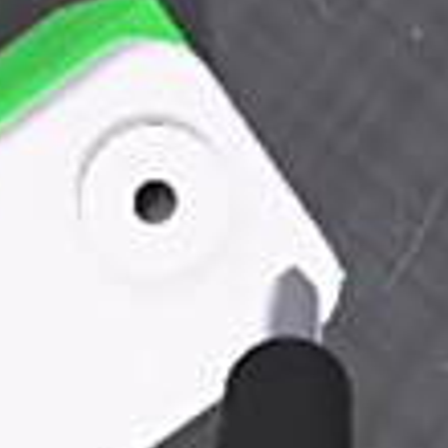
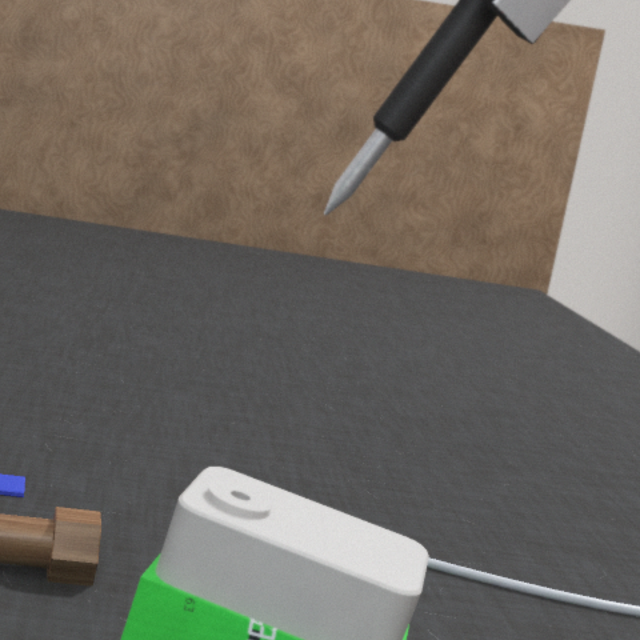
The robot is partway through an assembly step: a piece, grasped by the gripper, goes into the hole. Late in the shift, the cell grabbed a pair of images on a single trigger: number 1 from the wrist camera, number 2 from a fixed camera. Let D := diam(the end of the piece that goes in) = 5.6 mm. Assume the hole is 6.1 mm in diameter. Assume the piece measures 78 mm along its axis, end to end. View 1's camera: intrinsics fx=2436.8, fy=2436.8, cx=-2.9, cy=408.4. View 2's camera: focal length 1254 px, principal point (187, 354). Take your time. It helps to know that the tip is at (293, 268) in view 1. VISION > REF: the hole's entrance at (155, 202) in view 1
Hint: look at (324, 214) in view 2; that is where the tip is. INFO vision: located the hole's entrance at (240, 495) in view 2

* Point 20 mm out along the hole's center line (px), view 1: (177, 218)
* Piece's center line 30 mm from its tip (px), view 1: (286, 401)
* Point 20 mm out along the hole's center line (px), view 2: (261, 433)
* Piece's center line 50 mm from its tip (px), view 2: (438, 62)
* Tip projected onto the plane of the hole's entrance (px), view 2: (231, 493)
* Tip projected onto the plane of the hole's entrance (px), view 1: (167, 184)
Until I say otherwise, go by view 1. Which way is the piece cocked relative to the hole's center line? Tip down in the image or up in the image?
Up
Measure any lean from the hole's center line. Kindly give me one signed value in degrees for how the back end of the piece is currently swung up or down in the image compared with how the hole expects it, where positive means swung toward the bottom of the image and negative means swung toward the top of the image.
+14°
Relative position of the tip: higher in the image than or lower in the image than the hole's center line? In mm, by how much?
Higher, 2 mm
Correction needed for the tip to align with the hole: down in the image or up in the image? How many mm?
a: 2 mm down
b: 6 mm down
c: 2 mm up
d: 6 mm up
a
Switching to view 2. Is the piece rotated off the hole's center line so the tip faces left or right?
Left
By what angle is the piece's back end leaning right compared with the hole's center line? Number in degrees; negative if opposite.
18
